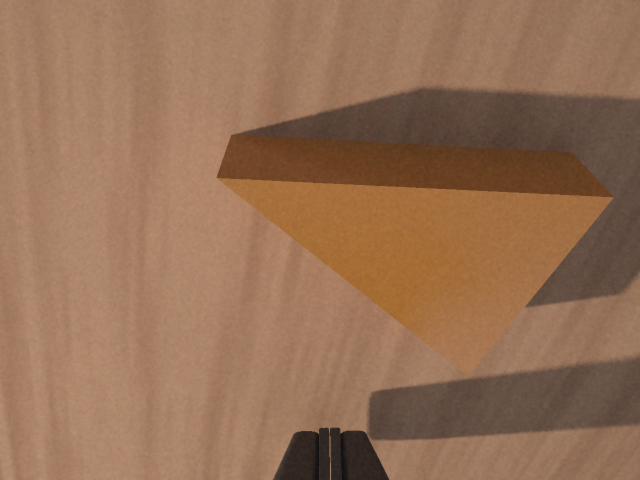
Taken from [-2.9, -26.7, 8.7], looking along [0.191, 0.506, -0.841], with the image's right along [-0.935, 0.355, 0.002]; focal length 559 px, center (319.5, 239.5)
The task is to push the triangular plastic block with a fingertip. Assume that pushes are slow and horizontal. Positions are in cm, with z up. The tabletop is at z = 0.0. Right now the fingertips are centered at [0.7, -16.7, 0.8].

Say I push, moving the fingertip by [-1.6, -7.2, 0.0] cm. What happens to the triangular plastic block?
It slides, and turns clockwise by about 25° (seen from above).

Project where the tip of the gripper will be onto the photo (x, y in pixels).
[264, 140]

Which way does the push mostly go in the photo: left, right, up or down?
up

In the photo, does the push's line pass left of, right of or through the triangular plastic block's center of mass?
Left of it
